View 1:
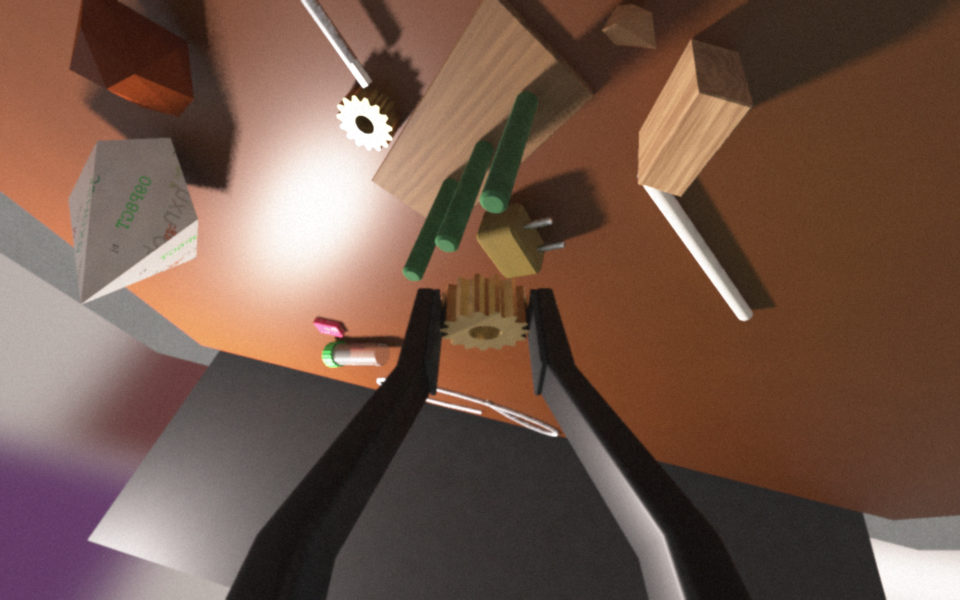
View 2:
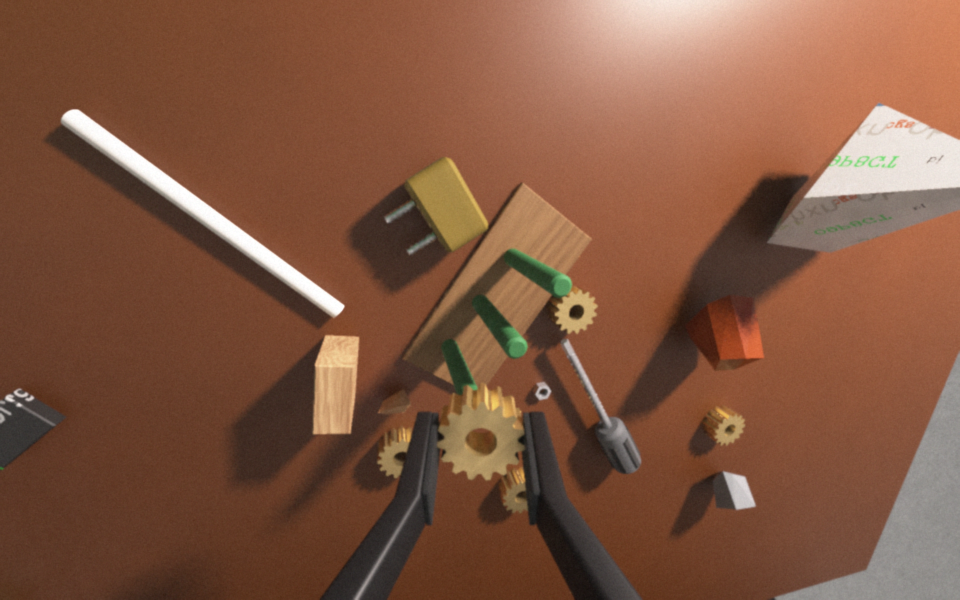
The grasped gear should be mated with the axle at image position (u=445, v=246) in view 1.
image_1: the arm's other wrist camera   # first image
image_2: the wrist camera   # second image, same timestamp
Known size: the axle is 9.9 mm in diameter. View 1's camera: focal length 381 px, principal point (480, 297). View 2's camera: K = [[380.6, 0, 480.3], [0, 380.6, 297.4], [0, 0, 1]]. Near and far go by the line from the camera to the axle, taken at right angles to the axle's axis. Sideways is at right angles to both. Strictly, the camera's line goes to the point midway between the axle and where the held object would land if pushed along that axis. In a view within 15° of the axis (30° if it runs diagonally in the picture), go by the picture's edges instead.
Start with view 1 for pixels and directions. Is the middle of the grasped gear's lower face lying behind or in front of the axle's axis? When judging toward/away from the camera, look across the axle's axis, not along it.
in front
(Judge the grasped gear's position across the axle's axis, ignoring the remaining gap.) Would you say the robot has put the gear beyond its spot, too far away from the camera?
No
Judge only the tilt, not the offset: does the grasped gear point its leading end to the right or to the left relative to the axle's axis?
left
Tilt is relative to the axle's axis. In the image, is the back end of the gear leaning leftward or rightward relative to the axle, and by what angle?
Rightward, 14°
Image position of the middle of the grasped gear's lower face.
(484, 297)
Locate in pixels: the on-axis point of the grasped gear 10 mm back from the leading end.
(484, 324)
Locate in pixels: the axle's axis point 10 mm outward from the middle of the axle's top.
(438, 265)
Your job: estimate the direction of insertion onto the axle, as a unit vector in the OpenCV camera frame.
[0.24, -0.80, 0.54]
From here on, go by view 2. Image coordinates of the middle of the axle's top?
(517, 349)
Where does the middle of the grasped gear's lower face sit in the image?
(480, 419)
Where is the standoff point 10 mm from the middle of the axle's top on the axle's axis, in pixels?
(525, 360)
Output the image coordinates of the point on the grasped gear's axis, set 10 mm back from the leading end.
(480, 437)
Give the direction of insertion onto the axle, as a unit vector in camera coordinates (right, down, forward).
[-0.24, -0.29, 0.93]
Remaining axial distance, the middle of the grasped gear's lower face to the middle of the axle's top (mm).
27.7 mm
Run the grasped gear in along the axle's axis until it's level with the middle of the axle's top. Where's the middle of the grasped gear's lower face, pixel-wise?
(464, 380)
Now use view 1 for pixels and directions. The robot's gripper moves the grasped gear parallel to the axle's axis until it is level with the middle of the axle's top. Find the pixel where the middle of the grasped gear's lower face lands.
(502, 236)
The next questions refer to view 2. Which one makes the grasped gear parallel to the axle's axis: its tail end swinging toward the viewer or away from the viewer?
away
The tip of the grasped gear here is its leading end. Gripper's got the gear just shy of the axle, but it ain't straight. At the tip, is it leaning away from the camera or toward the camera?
Away
